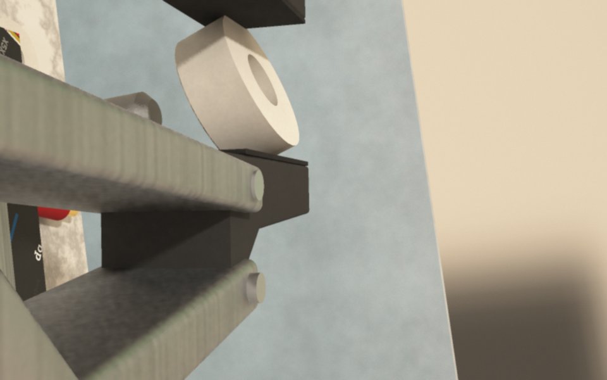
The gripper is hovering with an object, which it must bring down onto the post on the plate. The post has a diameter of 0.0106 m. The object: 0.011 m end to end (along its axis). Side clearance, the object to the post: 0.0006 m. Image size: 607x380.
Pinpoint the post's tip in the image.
(154, 114)

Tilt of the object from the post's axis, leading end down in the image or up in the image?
Down

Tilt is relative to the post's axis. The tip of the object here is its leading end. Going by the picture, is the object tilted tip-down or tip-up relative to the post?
tip-down

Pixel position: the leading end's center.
(216, 105)

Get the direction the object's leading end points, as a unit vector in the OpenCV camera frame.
[-0.87, 0.43, 0.24]

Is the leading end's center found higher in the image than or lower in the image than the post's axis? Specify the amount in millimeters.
Lower, 0.5 mm

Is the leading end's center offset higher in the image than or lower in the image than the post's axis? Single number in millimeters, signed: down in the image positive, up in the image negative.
0.5

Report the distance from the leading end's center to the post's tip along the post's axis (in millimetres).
13.7 mm

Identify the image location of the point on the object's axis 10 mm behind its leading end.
(257, 83)

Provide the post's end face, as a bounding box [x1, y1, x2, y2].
[147, 99, 162, 129]

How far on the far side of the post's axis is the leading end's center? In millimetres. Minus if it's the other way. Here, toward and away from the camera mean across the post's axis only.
0.7

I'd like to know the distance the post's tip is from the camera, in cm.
15.4 cm

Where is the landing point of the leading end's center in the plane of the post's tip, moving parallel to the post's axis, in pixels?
(156, 116)
